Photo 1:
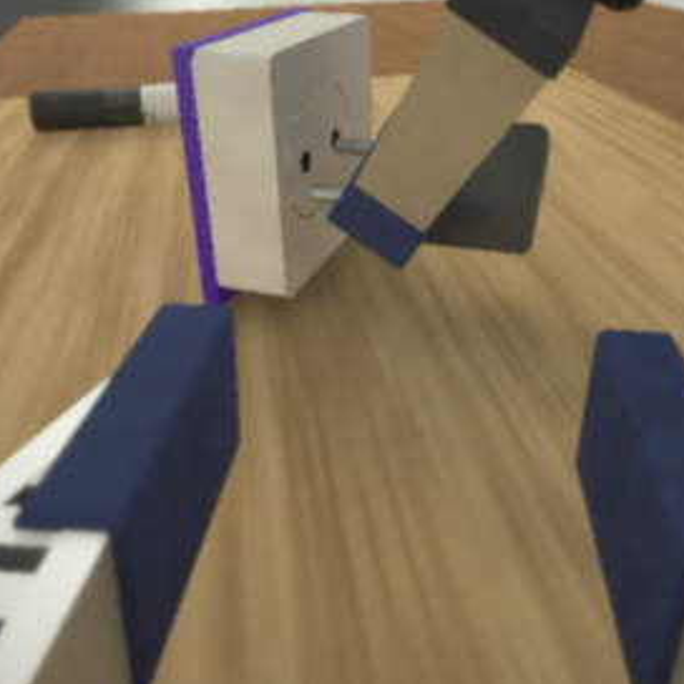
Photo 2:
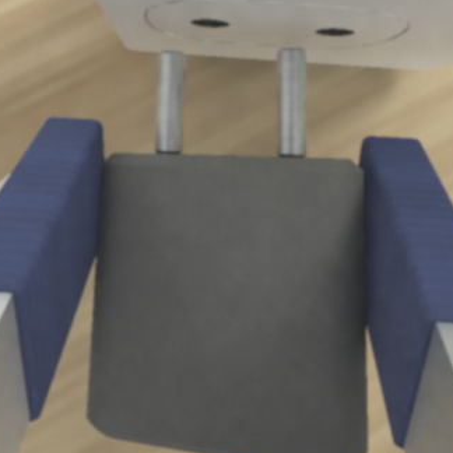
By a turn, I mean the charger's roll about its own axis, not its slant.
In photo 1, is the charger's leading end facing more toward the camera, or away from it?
Away
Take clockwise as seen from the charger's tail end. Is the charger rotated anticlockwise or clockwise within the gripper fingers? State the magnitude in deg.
15° anticlockwise
